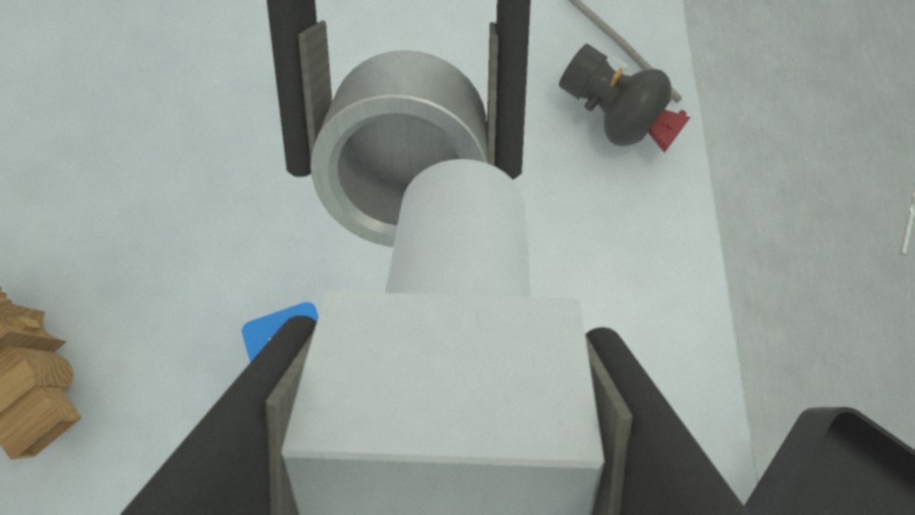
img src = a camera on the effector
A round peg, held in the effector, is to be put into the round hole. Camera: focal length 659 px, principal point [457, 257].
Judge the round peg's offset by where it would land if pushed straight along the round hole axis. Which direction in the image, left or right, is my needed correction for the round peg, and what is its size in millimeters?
Left, 14 mm
